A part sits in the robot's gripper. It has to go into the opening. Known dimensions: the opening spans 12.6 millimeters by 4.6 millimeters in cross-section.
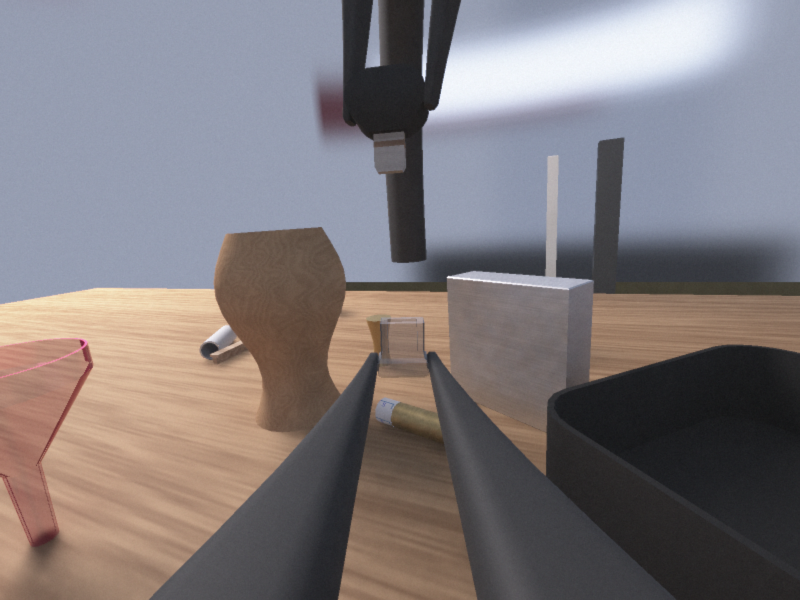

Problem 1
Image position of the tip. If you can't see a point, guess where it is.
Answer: (390, 172)

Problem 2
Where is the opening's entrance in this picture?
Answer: (402, 320)

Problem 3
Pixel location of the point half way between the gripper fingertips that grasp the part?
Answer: (387, 116)

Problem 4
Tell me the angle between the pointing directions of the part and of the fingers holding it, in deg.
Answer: 8.5

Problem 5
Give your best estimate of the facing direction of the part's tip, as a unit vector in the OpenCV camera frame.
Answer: [0.03, 1.00, 0.06]

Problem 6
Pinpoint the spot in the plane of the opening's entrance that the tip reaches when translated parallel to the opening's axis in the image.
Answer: (394, 321)

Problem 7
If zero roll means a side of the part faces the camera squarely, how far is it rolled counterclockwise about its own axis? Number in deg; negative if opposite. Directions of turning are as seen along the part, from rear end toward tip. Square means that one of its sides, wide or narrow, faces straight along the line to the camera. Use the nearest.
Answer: -9.3

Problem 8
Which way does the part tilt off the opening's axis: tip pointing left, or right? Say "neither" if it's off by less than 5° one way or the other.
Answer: neither

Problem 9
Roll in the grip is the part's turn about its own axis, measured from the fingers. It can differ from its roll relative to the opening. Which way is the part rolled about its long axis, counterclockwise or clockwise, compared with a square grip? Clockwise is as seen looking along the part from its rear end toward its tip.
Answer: counterclockwise

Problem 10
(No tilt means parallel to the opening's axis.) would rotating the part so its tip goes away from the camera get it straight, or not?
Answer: yes

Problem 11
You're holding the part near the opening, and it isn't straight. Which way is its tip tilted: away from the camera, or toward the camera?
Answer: toward
